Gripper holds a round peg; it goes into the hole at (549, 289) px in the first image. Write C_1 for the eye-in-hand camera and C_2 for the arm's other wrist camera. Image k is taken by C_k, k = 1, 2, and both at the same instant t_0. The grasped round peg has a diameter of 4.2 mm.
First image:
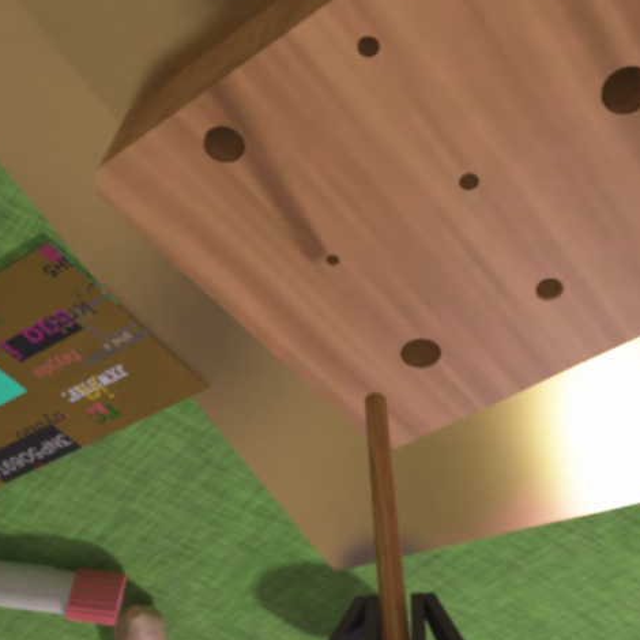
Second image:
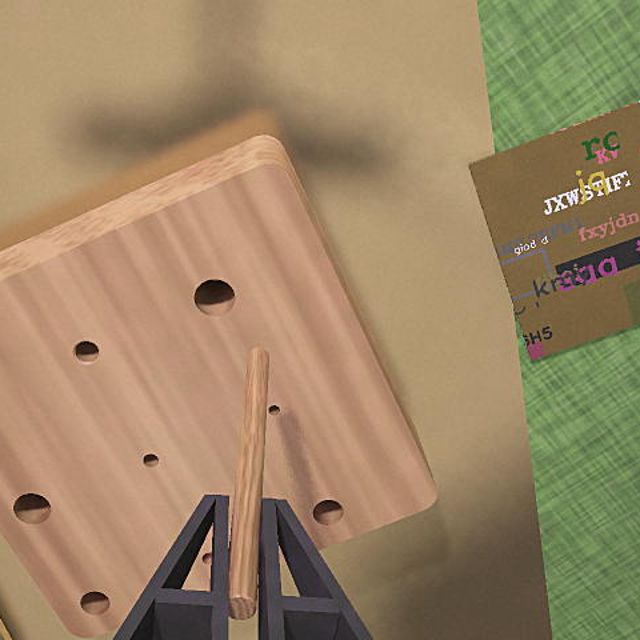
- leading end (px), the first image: (375, 399)
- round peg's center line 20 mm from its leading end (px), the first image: (382, 484)
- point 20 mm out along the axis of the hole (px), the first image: (567, 361)
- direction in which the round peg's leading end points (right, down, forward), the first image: [-0.09, -0.63, 0.78]
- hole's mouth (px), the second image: (86, 352)
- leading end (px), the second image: (258, 356)
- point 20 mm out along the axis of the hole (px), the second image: (69, 406)
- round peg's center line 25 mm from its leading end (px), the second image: (252, 434)
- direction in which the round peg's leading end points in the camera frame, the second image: [0.05, -0.31, 0.95]
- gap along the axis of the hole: 16 mm
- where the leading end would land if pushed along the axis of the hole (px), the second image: (256, 317)
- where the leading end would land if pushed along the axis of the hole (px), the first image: (375, 343)
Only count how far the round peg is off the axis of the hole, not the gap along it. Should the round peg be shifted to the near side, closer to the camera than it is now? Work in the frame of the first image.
Yes
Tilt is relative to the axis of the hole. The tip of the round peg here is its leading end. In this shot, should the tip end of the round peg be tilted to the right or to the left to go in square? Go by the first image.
It should be tilted to the right.
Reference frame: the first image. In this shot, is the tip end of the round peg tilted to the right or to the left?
It's tilted to the left.
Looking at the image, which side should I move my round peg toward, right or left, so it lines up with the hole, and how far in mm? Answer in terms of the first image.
Right, 36 mm
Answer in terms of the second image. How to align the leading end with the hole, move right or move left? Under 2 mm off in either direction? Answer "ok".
left
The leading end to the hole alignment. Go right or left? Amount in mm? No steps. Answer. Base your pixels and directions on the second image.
left, 35 mm
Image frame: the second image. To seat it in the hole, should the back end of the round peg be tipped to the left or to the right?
right
